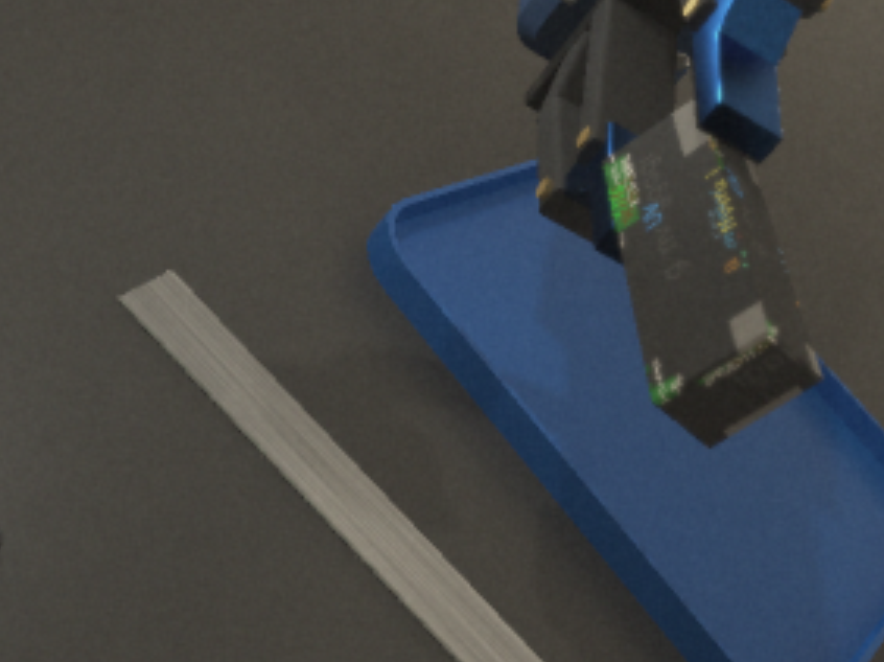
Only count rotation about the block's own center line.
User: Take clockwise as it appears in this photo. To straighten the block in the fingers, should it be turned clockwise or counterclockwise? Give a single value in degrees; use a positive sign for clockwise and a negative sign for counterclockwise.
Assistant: -17
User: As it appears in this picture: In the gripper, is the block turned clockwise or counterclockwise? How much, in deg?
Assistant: Clockwise, 17°
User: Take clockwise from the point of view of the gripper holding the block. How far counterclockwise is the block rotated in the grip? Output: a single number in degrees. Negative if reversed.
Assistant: 17
